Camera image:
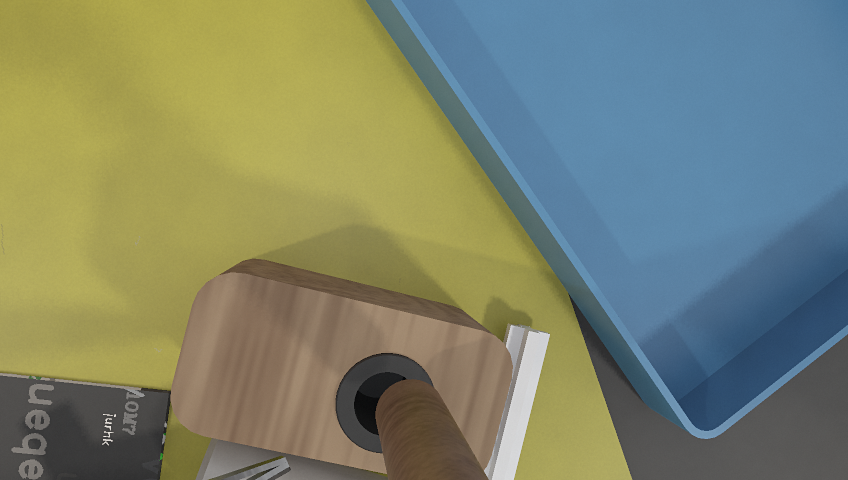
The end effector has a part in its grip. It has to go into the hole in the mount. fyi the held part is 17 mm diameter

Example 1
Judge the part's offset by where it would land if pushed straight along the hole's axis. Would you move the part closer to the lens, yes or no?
No
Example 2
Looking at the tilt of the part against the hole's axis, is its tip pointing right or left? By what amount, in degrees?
0°
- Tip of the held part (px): [410, 413]
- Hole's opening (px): [386, 404]
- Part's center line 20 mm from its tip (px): [420, 441]
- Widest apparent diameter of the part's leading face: 70 px
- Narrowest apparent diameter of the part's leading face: 67 px
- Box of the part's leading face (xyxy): [375, 379, 444, 448]
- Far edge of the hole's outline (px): [396, 434]
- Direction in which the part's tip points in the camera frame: [-0.13, -0.05, 0.99]
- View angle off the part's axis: 18°
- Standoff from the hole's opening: 17.1 mm
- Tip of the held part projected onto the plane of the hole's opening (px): [403, 395]
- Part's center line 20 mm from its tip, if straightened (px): [420, 441]
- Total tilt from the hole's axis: 0°
